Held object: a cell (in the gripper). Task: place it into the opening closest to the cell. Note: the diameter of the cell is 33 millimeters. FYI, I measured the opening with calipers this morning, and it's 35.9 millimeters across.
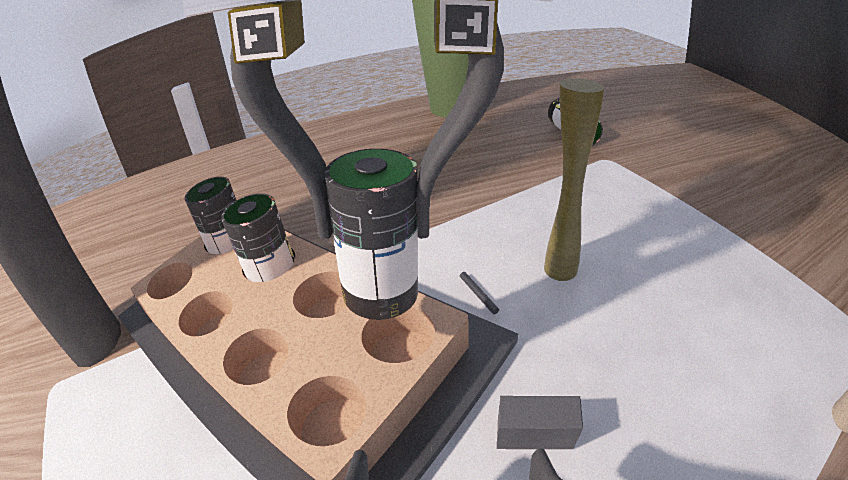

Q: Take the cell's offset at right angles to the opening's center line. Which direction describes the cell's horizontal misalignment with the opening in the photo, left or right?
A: Left
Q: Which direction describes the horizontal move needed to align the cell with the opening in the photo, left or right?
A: Right
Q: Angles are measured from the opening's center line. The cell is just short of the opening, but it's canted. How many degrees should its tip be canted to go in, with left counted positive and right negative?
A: -5°
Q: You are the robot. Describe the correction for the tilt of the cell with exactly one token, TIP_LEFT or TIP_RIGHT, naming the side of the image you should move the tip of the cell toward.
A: TIP_RIGHT
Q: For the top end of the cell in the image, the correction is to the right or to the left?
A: left
